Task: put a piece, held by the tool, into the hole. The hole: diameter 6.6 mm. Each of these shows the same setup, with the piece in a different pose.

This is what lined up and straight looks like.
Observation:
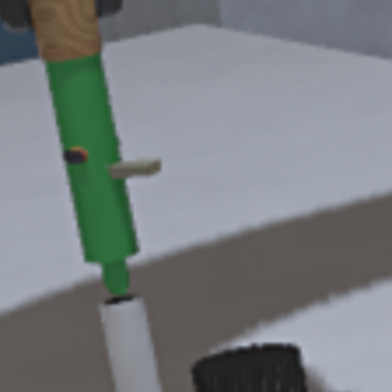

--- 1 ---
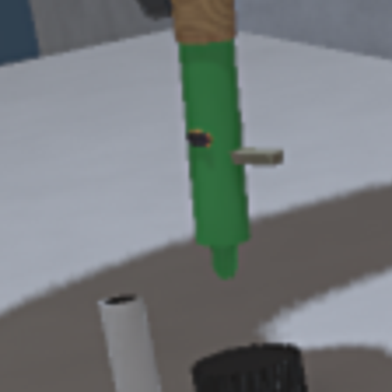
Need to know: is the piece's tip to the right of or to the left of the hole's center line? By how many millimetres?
Right, 23.5 mm
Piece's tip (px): (226, 277)
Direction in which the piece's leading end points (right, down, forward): [0.06, 0.93, 0.35]

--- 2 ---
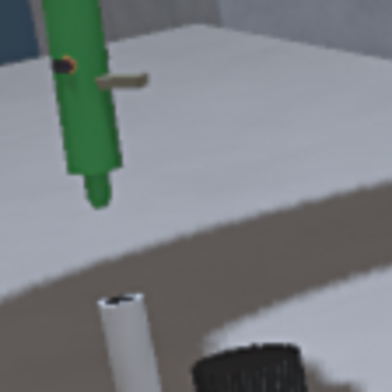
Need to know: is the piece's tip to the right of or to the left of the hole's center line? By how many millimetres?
Left, 0.3 mm
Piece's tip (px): (101, 207)
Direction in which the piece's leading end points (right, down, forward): [0.11, 0.94, 0.32]

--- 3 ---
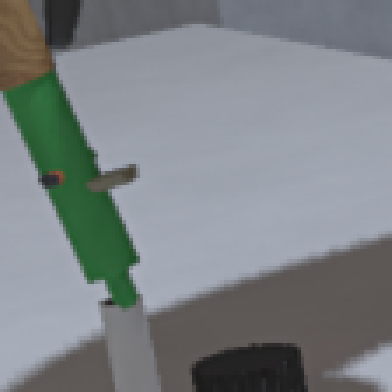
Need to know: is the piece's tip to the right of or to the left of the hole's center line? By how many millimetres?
Right, 1.7 mm
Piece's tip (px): (130, 306)
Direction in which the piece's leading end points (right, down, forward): [0.37, 0.87, 0.33]

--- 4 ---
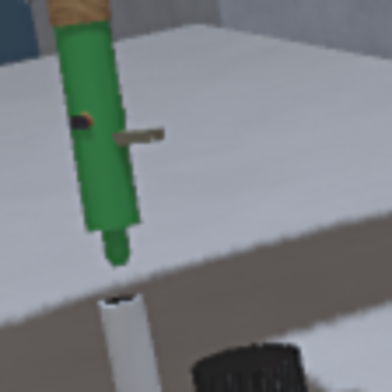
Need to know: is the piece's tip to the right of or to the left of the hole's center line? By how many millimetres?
Right, 1.2 mm
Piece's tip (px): (119, 265)
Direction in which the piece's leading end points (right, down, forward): [0.13, 0.97, 0.22]

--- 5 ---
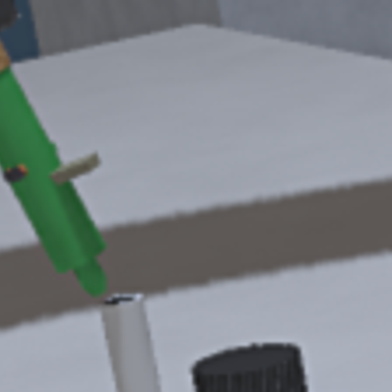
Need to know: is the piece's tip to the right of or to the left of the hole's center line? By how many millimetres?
Left, 4.0 mm
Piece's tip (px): (100, 293)
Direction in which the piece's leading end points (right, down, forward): [0.44, 0.84, 0.32]

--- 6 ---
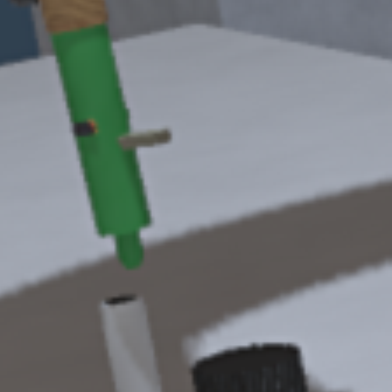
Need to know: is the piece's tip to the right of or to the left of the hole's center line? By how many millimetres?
Right, 4.1 mm
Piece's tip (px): (133, 267)
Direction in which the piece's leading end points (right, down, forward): [0.20, 0.94, 0.29]

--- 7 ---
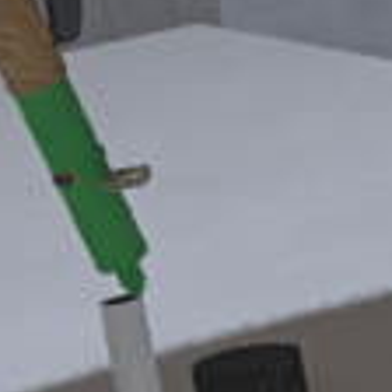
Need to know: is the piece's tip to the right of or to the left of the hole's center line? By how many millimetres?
Right, 4.1 mm
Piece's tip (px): (138, 292)
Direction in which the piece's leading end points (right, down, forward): [0.35, 0.79, 0.49]
